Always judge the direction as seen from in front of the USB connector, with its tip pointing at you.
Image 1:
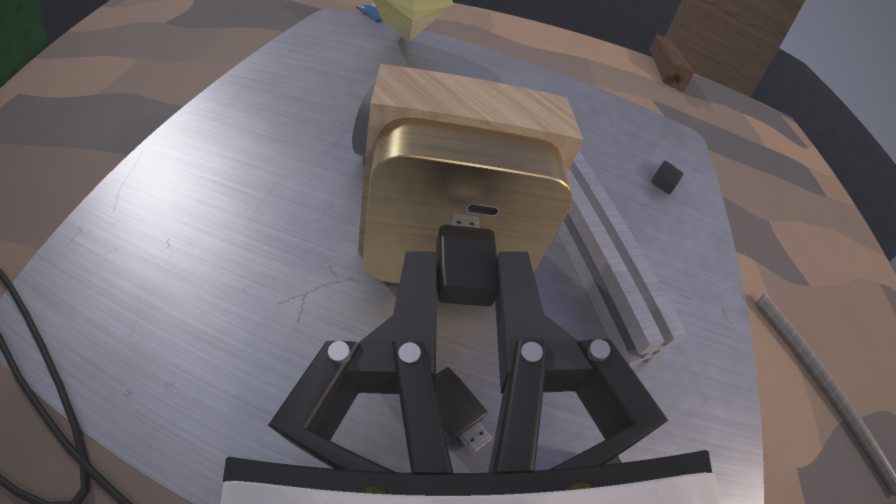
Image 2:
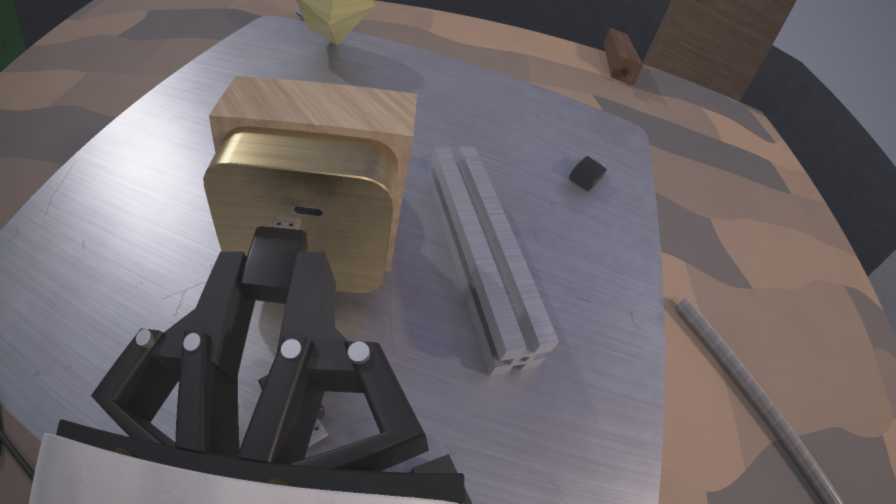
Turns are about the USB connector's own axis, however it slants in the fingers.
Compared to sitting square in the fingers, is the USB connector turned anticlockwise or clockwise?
Anticlockwise
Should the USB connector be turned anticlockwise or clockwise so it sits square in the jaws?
Clockwise
